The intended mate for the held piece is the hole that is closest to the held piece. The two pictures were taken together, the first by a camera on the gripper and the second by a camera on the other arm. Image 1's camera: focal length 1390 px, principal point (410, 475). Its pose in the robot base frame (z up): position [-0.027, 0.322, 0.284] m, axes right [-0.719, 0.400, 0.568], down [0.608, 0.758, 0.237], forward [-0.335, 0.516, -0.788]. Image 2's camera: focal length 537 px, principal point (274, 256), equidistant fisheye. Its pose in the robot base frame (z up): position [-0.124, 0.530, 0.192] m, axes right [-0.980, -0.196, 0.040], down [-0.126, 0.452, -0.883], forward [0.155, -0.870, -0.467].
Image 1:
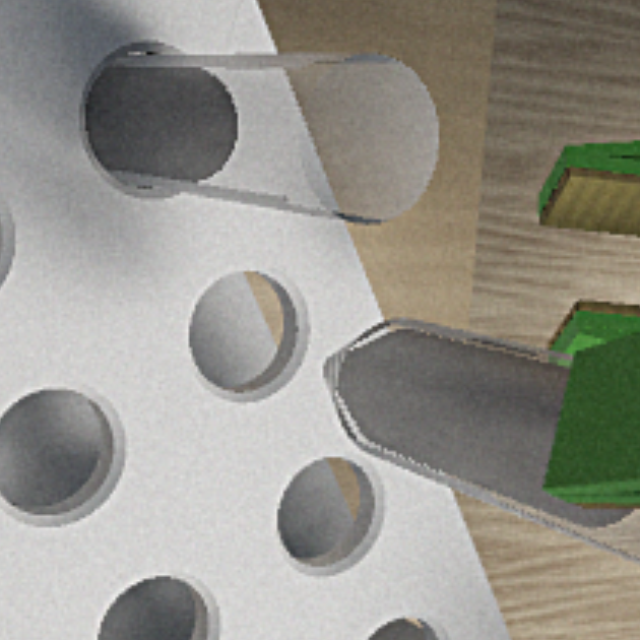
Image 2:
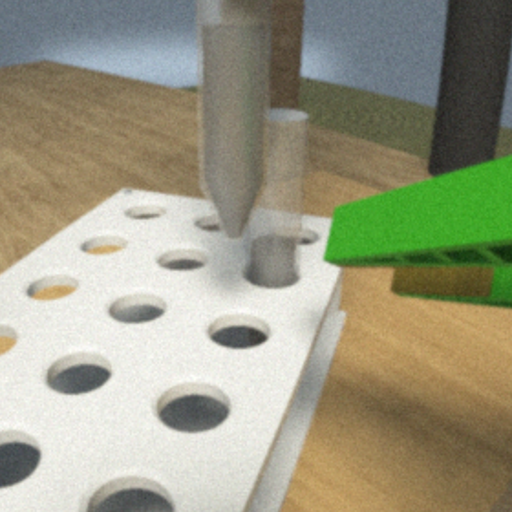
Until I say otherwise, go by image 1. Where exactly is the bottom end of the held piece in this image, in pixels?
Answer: (337, 369)
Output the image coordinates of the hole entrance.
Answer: (249, 333)
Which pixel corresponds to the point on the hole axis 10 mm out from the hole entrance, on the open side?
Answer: (281, 344)
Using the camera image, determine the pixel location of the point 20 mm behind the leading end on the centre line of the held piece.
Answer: (414, 394)
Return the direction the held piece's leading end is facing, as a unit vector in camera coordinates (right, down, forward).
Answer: [-0.52, -0.21, 0.83]
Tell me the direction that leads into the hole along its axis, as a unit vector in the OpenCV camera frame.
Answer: [-0.57, -0.24, 0.79]
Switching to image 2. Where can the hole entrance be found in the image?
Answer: (239, 326)
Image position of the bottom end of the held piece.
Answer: (234, 239)
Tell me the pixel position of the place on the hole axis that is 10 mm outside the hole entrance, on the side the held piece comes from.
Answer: (239, 298)
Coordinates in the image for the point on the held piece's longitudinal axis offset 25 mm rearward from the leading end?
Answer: (233, 148)
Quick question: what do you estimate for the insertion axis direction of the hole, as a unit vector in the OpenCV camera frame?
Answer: [-0.04, 0.88, 0.47]
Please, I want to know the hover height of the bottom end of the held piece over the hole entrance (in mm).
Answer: 28.4 mm
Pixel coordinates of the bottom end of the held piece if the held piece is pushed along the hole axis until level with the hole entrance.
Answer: (234, 324)
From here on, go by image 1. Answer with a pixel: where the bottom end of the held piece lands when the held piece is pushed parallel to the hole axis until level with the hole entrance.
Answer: (237, 336)
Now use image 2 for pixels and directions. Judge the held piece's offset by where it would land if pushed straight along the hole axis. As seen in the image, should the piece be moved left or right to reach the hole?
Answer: Right
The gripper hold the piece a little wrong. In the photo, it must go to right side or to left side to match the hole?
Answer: Right side
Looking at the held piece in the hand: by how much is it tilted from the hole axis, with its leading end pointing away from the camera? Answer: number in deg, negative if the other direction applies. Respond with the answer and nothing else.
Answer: -4
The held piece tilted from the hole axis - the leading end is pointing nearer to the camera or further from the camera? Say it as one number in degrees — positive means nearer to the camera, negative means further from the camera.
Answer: 4
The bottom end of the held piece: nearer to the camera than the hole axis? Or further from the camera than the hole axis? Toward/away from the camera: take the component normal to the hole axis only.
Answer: Further
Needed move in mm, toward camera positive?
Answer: 1.1 mm
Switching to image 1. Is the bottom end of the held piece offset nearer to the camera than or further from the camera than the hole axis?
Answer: Nearer
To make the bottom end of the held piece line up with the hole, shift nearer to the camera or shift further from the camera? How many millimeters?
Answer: Further, 1.7 mm
